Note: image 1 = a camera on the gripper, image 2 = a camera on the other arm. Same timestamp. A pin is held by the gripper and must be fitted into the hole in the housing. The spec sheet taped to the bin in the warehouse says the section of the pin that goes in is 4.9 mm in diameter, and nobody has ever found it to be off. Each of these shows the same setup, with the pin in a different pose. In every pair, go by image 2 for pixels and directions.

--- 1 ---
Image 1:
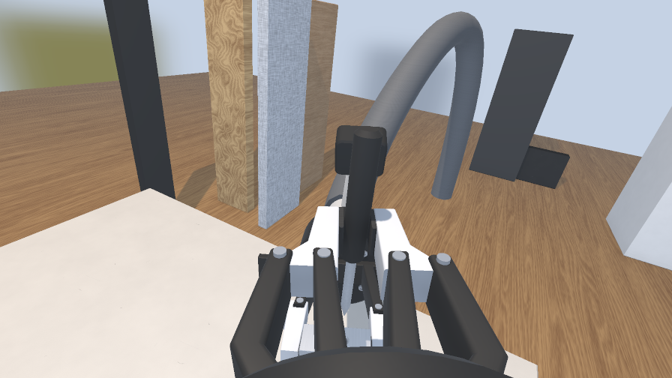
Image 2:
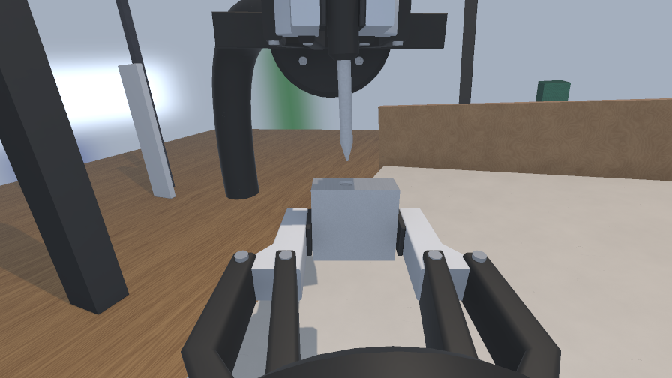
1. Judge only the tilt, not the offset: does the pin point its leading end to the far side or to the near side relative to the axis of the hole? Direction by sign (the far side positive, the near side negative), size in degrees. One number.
0
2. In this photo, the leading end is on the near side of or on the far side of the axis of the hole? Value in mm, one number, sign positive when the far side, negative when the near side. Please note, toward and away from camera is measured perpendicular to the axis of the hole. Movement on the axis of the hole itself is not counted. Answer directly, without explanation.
-5.9
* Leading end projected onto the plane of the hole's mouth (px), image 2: (346, 188)
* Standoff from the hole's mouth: 11.6 mm

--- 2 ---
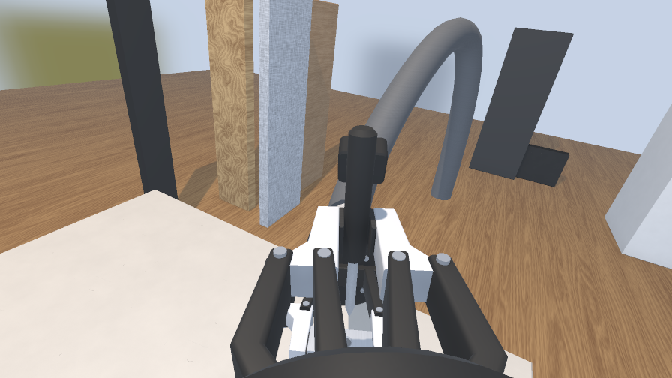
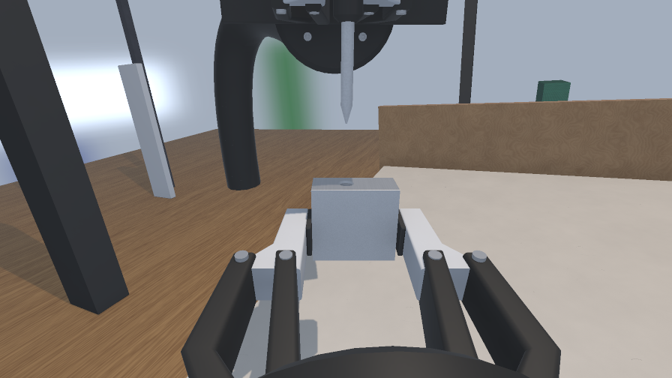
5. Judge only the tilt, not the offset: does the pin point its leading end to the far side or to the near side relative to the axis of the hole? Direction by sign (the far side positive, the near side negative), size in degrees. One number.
+1
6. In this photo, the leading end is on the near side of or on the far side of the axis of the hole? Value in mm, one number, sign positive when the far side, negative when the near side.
+3.8
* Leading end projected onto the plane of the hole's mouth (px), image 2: (345, 180)
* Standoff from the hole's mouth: 25.0 mm

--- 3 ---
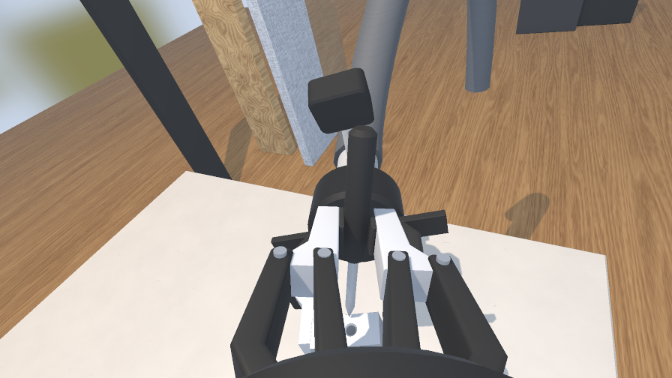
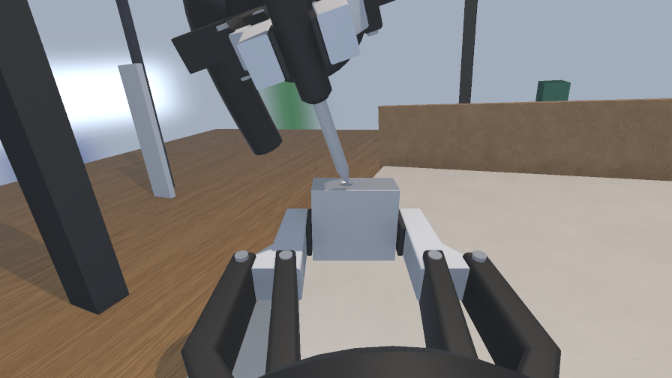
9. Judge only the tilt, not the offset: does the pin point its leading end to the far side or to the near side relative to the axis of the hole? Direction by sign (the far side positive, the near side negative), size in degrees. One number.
+17
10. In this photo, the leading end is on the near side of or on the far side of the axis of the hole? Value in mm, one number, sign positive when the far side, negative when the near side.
-6.3
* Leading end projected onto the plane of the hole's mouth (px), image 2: (347, 188)
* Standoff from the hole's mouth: 1.9 mm

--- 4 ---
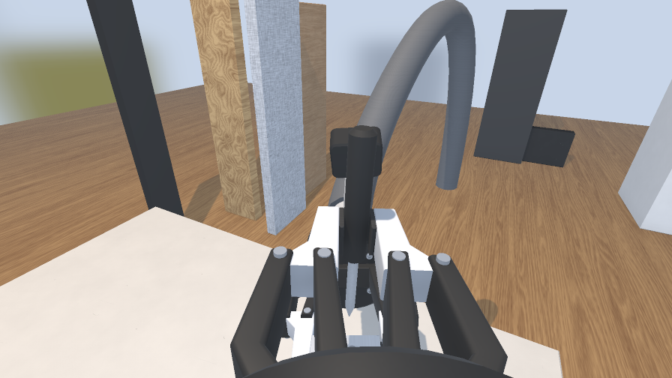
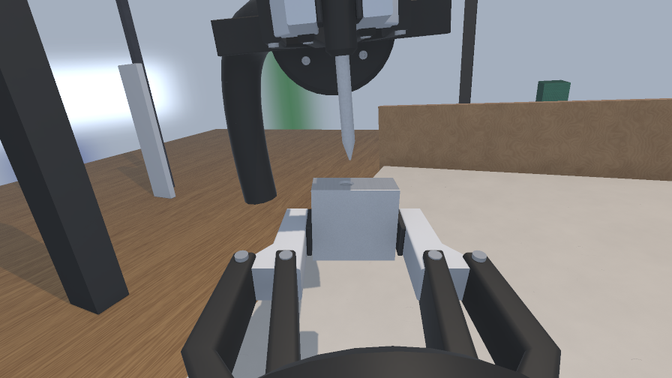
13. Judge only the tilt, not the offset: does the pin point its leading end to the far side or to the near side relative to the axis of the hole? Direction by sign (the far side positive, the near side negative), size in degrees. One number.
+1
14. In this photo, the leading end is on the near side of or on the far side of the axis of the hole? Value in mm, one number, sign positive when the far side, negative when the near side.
-9.4
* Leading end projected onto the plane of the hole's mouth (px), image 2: (349, 191)
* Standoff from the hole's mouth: 13.0 mm

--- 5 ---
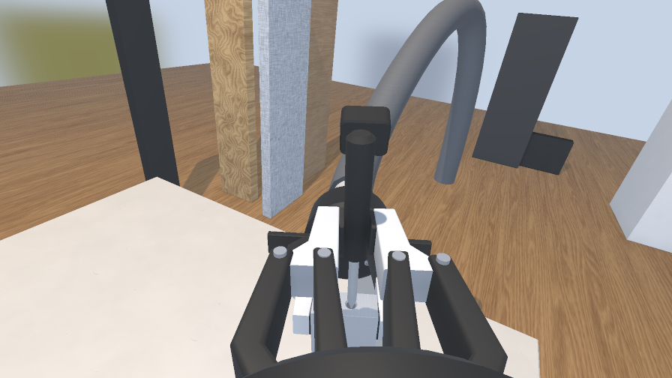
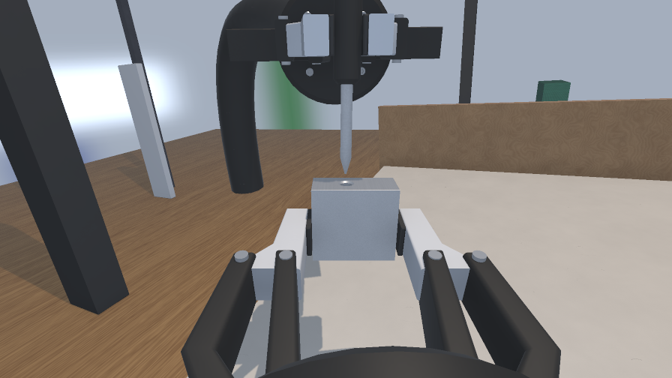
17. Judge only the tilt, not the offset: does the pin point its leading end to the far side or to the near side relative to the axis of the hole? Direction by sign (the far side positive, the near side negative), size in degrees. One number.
-4
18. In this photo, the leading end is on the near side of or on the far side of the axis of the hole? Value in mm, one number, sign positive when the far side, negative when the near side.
+4.9
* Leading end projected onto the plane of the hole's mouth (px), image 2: (345, 179)
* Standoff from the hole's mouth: 2.7 mm

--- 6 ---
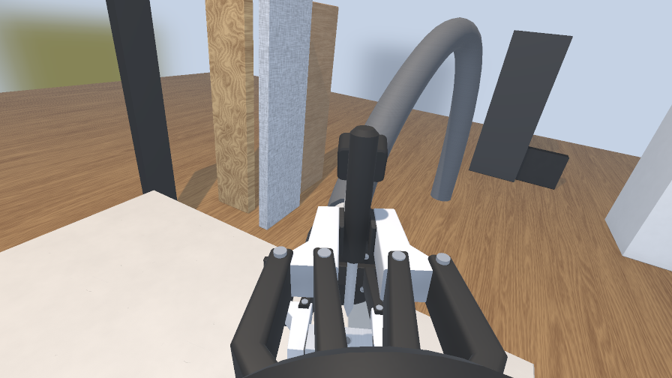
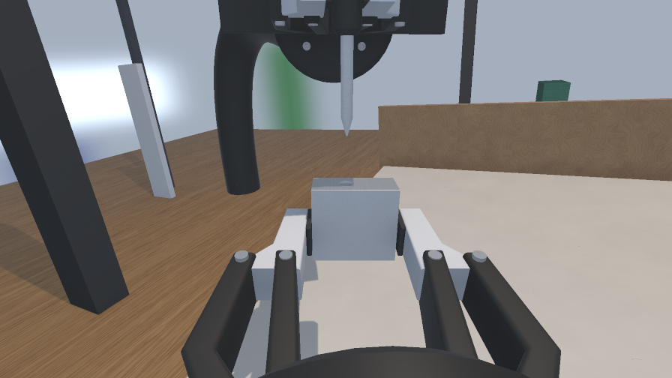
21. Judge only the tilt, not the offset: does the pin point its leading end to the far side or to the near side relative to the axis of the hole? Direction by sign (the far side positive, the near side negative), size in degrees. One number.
0
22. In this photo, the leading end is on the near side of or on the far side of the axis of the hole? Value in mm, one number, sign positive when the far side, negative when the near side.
+1.9
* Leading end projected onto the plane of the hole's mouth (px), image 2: (346, 181)
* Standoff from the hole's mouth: 20.3 mm
